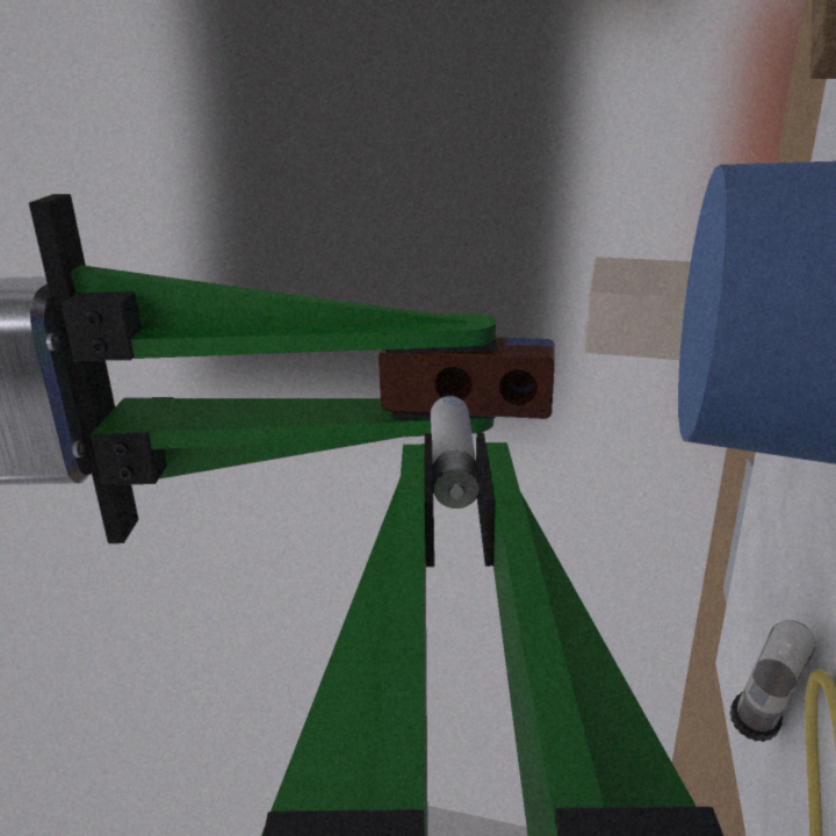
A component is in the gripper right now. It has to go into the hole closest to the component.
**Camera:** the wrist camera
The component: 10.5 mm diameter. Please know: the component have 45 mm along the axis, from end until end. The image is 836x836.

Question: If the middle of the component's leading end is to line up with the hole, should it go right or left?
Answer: left
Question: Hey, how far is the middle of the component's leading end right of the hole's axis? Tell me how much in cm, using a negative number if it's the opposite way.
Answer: 0.2
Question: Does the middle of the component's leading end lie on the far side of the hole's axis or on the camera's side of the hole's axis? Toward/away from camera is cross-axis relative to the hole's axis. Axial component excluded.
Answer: far side
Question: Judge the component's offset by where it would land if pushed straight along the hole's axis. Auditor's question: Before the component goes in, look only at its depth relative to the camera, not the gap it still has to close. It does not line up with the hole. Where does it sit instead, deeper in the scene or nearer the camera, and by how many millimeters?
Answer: Deeper in the scene, 2 mm
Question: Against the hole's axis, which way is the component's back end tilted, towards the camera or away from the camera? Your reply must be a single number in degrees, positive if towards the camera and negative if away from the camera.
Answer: 4
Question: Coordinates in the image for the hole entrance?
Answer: (453, 384)
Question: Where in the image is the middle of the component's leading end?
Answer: (449, 413)
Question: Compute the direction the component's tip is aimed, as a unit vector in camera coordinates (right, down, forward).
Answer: [0.00, -0.39, 0.92]
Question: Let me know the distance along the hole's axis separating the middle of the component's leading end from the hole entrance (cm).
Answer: 1.5 cm
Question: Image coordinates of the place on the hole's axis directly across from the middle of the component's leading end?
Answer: (446, 404)
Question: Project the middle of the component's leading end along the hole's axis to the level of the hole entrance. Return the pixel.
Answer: (456, 392)
